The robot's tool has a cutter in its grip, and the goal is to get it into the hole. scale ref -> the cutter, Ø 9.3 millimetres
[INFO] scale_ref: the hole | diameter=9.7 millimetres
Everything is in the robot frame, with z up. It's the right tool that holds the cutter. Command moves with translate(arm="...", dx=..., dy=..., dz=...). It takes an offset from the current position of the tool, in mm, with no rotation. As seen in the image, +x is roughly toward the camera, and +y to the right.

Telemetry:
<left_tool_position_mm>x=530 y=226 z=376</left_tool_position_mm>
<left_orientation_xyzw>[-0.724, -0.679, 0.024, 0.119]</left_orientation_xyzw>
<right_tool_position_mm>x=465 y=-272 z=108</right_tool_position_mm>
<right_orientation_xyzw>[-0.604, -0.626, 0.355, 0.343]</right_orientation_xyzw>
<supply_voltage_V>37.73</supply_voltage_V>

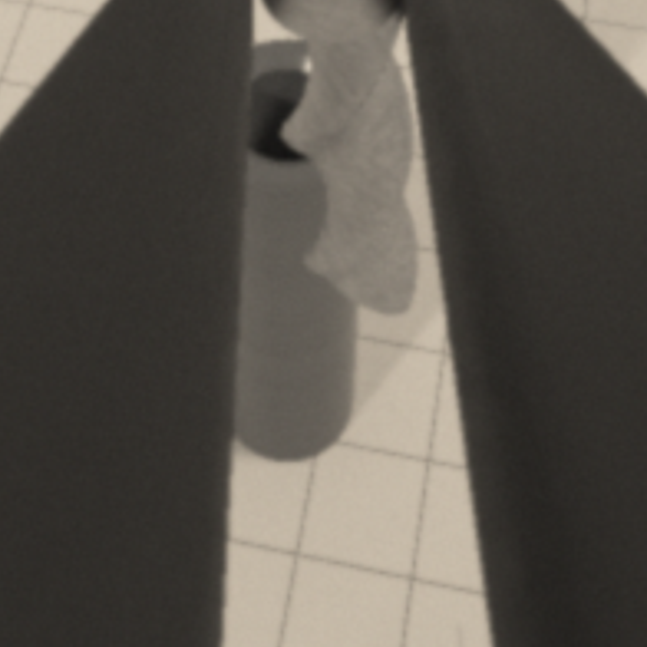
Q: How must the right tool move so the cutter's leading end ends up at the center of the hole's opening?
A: translate(arm="right", dx=-17, dy=-7, dz=-2)
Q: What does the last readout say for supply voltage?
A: 37.73 V
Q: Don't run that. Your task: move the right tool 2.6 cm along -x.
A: translate(arm="right", dx=-26, dy=0, dz=0)
